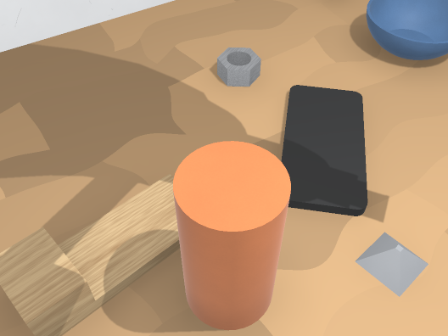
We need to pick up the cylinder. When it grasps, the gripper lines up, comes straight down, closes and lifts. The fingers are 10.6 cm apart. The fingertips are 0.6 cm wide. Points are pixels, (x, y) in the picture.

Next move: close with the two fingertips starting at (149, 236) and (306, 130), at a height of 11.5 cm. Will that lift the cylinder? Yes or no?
No
